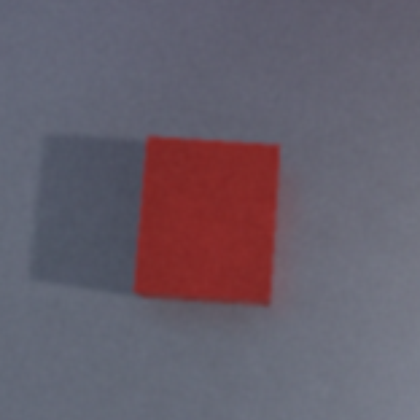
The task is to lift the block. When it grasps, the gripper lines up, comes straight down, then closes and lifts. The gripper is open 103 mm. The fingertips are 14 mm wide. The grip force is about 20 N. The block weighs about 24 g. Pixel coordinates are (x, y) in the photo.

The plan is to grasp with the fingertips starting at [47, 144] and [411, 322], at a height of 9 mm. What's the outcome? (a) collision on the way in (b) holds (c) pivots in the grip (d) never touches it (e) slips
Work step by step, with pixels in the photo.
Way in: clear.
The fingers overlap it by 13 mm from their tips.
Width at the pads: 39 mm
Once gripped, the pads press on it about 10° from head-on.
Weight: about 24 g
Center of mass: [209, 223], 0 mm horizontally from the middle of where it's gripped
The pads can hold that.
Answer: b
